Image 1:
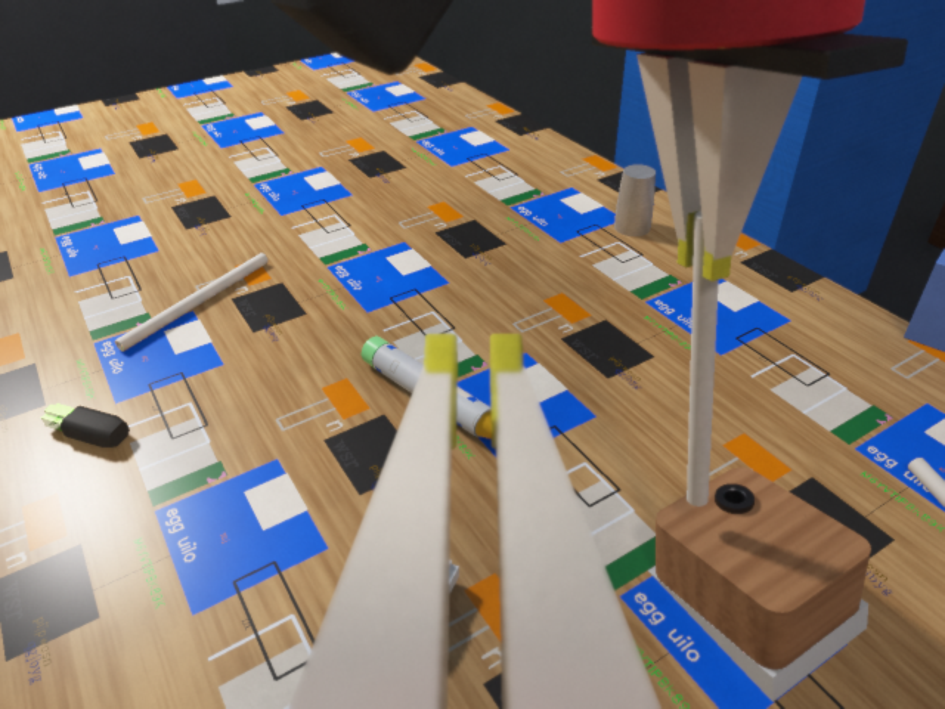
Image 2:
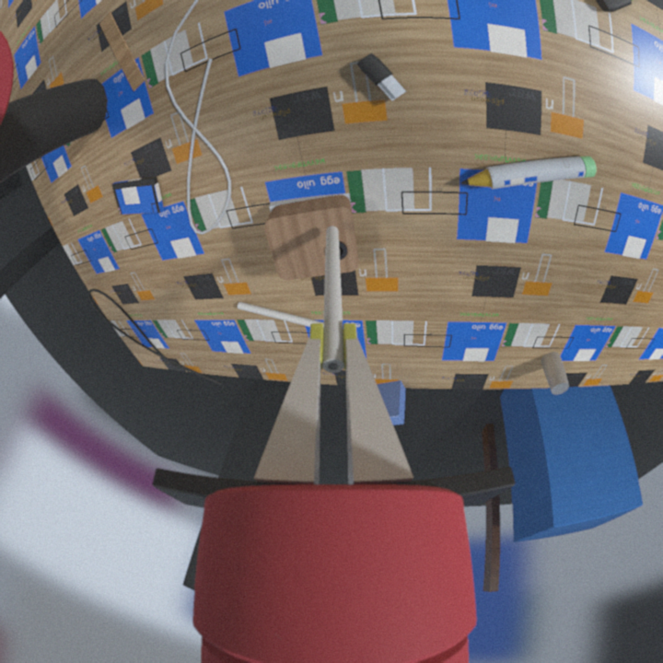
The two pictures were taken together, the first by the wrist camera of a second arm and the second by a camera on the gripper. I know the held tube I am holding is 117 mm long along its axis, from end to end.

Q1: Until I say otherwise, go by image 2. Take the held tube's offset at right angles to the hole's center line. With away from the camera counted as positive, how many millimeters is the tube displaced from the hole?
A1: -21.8 mm
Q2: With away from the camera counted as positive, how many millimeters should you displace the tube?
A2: 21.8 mm
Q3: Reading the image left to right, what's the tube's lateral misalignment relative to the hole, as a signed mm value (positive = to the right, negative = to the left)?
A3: -3.2 mm
